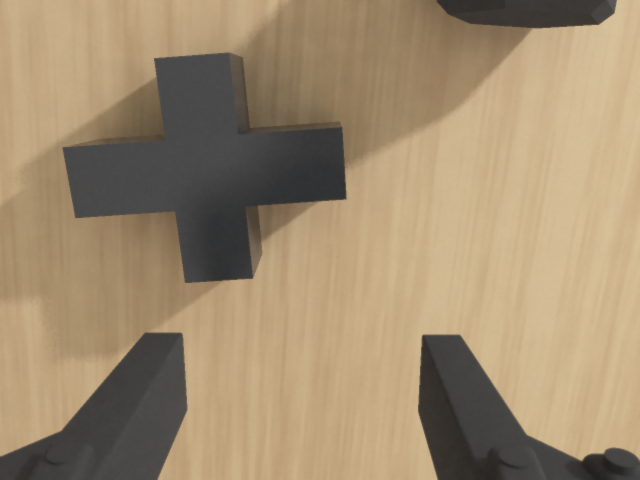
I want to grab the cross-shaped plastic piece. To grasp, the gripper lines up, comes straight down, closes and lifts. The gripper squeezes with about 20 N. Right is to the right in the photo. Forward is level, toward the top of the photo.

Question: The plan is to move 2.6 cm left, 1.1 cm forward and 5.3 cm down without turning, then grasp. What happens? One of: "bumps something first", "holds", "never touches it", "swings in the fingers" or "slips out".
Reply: holds

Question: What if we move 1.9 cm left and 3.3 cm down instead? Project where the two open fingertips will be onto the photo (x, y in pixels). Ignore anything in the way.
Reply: (145, 317) and (334, 318)

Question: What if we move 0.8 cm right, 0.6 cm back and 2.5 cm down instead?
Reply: (236, 350) and (433, 352)

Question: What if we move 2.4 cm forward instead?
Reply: (178, 274) and (424, 276)

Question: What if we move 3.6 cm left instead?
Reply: (30, 372) and (264, 374)

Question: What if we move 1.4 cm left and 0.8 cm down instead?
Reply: (134, 357) and (355, 359)

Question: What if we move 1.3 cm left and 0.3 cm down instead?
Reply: (134, 366) and (363, 367)

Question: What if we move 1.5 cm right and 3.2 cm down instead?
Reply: (262, 319) and (453, 320)
